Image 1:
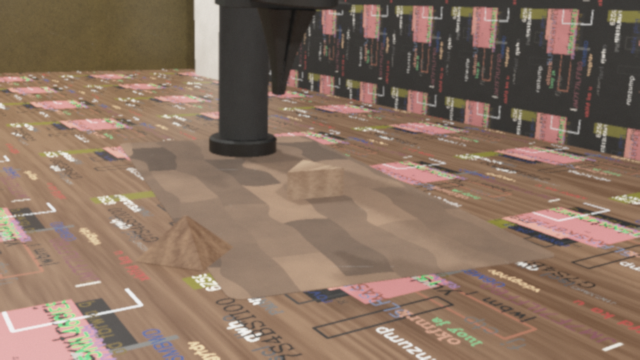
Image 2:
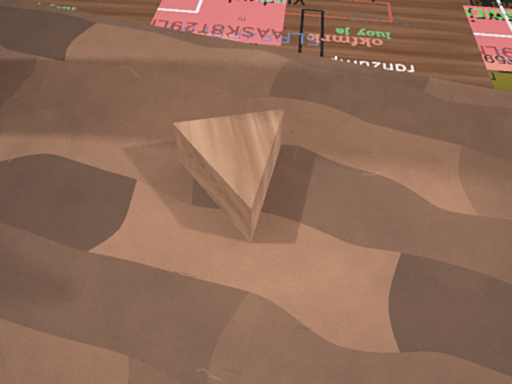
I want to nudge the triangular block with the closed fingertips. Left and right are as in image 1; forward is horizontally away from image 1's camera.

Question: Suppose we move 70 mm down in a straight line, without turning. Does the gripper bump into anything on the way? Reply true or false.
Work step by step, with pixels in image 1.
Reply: Path of the gripper's tip: [278, 94] to [277, 174]
Height above the table: 116 mm to 45 mm
Nothing is in the way.
Answer: false
